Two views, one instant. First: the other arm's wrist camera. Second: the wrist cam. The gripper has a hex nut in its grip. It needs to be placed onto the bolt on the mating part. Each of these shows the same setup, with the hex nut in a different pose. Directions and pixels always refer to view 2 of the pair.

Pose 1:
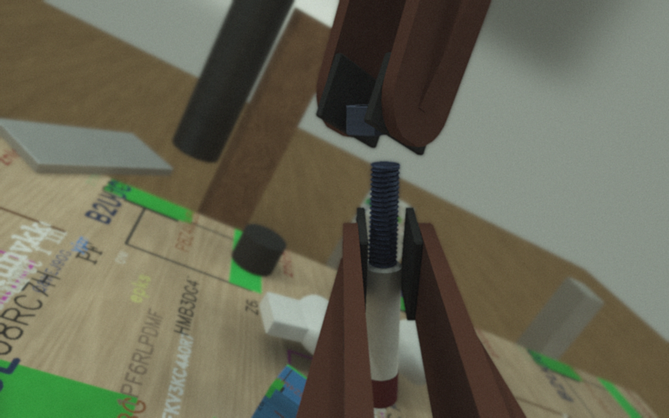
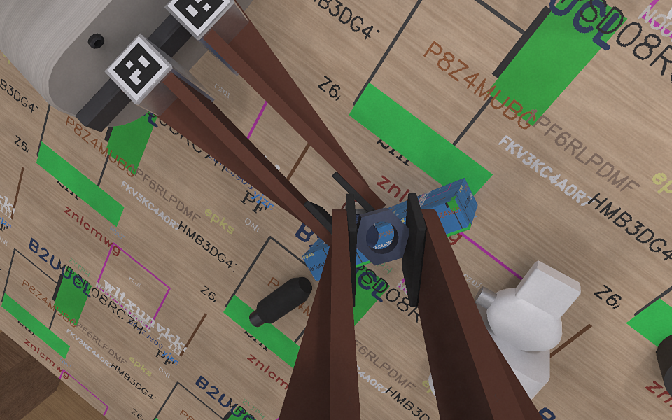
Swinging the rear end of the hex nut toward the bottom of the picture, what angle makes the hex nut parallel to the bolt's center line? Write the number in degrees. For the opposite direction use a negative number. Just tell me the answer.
0

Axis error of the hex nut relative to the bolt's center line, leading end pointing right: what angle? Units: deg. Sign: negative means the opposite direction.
-2
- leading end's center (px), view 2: (378, 233)
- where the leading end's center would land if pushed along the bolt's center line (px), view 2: (376, 230)
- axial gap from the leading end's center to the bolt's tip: 7.6 mm

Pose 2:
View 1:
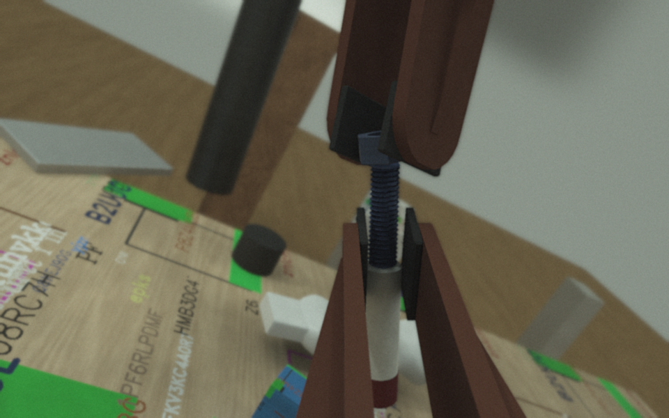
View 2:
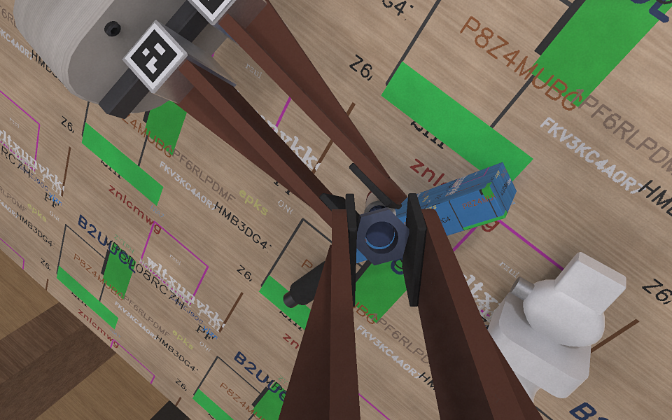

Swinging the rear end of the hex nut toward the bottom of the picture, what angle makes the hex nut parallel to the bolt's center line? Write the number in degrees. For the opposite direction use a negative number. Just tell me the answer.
+3

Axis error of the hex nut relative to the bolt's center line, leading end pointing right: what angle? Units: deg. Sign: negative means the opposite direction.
-6
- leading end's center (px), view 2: (379, 233)
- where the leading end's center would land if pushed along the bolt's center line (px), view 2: (379, 233)
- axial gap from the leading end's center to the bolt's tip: 0.9 mm

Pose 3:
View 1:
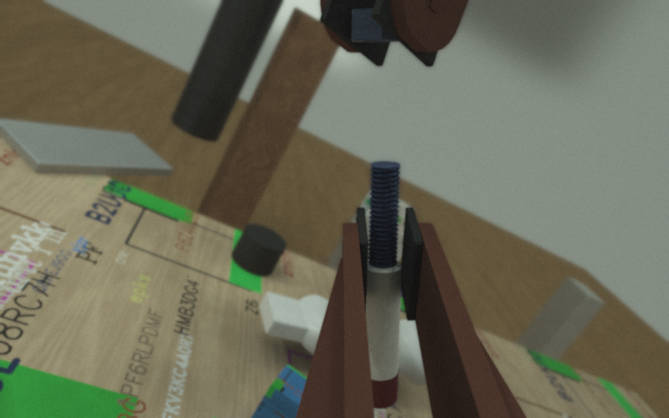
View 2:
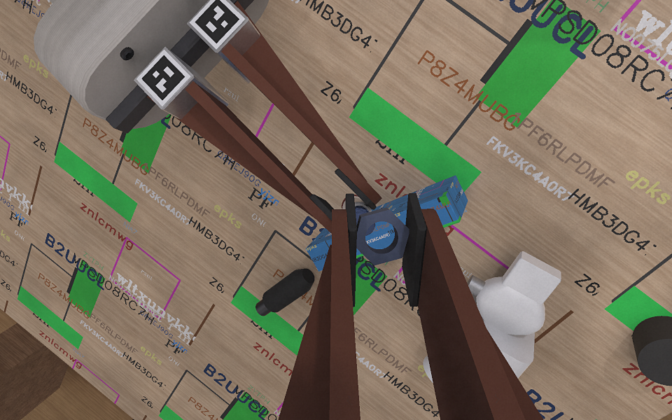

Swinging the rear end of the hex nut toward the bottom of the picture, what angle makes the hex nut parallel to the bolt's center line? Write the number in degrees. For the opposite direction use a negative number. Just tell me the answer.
0

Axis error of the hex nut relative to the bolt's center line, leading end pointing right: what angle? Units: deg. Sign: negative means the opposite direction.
0
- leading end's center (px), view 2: (379, 233)
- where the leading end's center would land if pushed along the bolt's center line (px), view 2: (370, 221)
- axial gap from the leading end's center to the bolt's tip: 29.6 mm

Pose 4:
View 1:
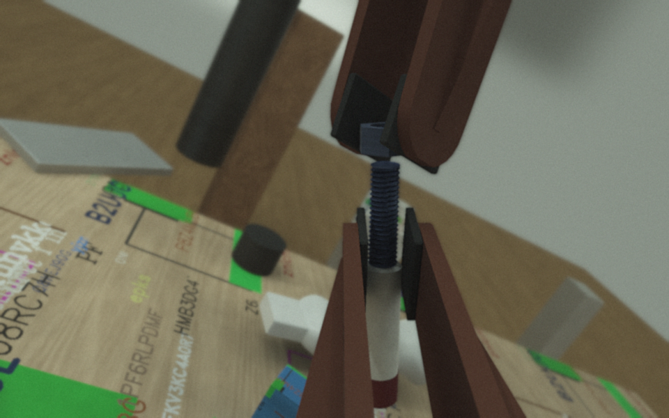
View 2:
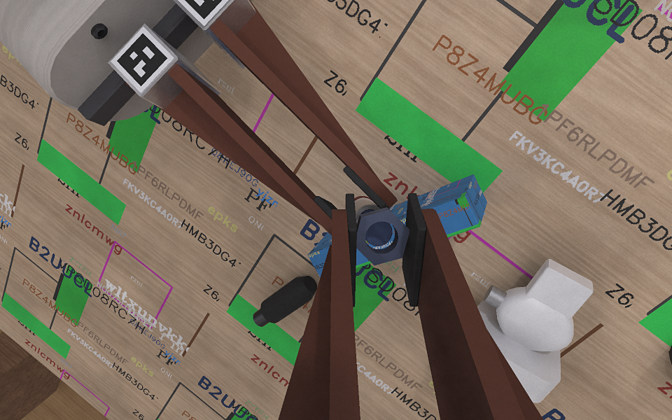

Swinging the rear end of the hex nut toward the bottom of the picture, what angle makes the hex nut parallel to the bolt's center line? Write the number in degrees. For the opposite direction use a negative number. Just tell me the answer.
0

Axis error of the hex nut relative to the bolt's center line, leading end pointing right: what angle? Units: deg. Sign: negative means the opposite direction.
0
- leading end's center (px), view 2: (379, 233)
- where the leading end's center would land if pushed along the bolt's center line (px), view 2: (378, 232)
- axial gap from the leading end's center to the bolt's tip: 2.9 mm
